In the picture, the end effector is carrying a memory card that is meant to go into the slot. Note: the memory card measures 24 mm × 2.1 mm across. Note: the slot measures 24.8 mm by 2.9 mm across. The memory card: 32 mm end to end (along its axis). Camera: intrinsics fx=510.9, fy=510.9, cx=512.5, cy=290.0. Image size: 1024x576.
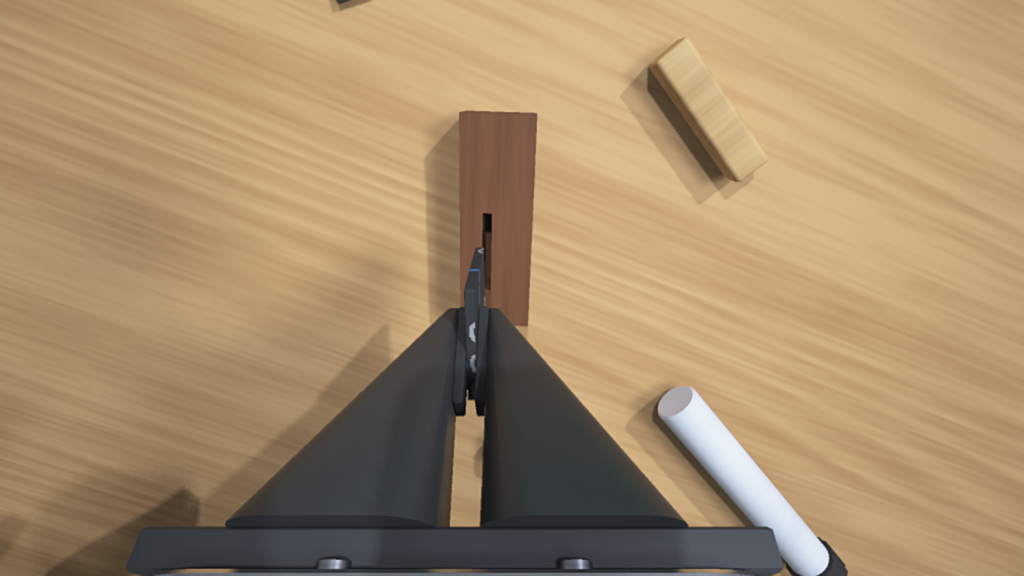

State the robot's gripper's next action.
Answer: Shift the memory card 1 mm left and 1 mm to the near side. Then push it straight in.

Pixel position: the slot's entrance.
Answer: (486, 252)

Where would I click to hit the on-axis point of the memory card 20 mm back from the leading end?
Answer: (475, 323)

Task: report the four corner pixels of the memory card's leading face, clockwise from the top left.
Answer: (475, 247), (484, 247), (485, 336), (477, 336)

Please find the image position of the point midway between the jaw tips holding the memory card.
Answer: (474, 315)

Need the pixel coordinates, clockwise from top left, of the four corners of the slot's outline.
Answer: (482, 213), (492, 213), (490, 290), (481, 290)

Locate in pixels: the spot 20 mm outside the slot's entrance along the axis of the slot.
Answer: (481, 273)

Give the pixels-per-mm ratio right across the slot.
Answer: 3.2

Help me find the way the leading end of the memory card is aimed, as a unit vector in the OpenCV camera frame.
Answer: [0.00, -0.33, 0.94]

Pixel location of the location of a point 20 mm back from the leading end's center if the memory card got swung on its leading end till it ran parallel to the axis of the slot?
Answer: (472, 325)

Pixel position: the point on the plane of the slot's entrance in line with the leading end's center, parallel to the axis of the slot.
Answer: (489, 258)

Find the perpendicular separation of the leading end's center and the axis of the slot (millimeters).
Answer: 2
